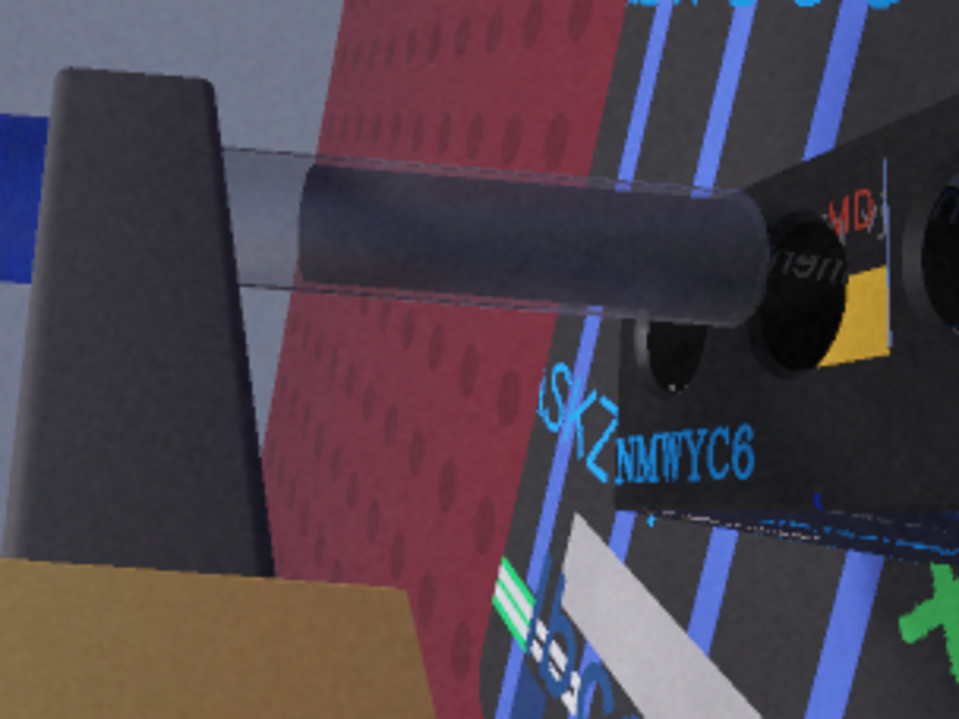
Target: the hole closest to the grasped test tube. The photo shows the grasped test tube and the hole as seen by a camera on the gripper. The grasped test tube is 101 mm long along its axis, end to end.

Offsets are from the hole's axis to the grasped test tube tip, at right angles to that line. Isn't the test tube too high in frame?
Yes
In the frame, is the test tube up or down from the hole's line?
It's up from the line in the frame.
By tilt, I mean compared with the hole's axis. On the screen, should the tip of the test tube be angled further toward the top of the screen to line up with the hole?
No
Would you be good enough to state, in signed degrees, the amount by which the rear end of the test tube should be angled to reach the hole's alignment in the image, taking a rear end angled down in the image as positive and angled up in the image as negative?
-5.2°
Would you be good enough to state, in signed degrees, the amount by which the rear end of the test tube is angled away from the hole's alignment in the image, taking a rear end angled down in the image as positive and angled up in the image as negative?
+5.2°
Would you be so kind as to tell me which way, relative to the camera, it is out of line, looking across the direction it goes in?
Away from the camera
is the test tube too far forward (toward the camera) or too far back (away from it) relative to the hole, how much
too far back, 5 mm
